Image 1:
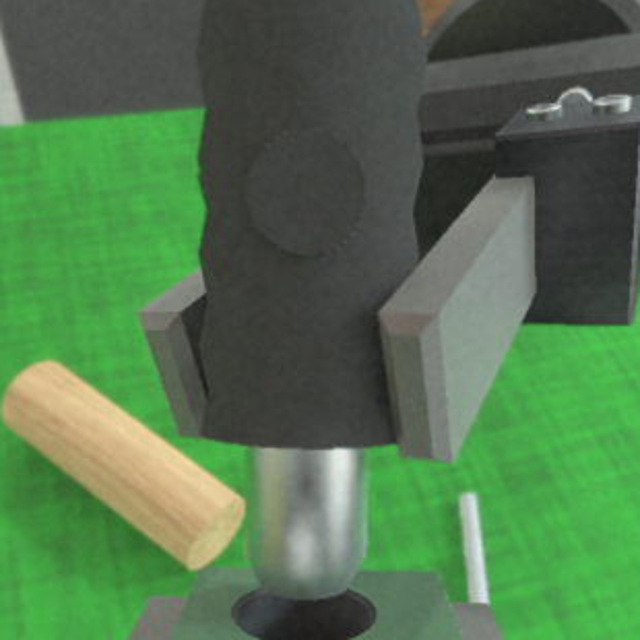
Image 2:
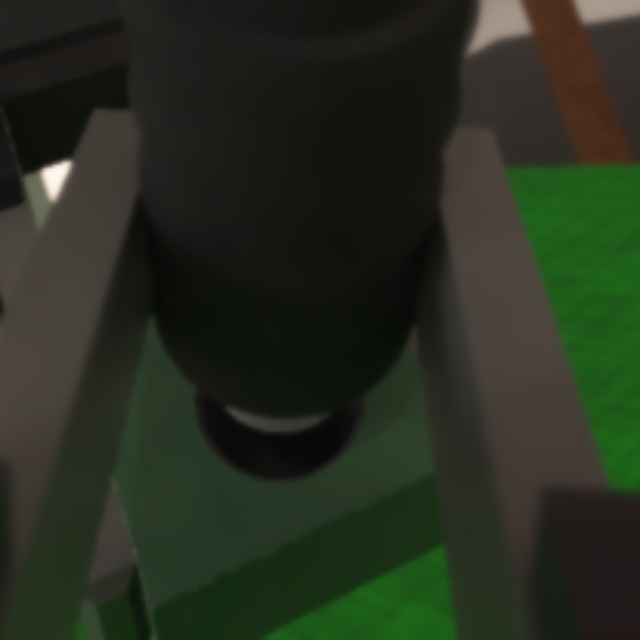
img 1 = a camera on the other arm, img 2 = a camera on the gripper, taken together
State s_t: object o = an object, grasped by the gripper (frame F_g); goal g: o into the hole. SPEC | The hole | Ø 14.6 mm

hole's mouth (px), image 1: (304, 610)
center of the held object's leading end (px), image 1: (304, 584)
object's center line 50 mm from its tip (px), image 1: (311, 76)
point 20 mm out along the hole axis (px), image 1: (307, 428)
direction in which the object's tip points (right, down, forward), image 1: [-0.02, 0.98, 0.18]
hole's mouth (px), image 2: (280, 393)
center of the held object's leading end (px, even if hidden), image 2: (280, 375)
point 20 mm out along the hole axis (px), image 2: (278, 266)
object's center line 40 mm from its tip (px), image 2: (294, 95)
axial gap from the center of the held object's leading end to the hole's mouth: 3.1 mm
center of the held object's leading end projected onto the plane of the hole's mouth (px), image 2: (280, 393)
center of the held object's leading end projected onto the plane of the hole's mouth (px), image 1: (304, 610)
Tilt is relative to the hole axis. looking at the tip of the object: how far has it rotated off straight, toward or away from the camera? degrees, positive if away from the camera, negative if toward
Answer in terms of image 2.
+4°
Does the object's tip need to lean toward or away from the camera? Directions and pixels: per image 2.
It needs to lean toward the camera.
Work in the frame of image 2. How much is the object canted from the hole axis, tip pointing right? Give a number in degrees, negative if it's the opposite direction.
-2
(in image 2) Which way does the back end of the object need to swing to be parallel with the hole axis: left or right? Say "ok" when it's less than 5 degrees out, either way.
ok
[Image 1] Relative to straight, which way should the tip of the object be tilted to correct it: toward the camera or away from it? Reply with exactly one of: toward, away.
away
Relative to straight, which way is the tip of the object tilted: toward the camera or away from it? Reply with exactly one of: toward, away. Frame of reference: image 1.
toward
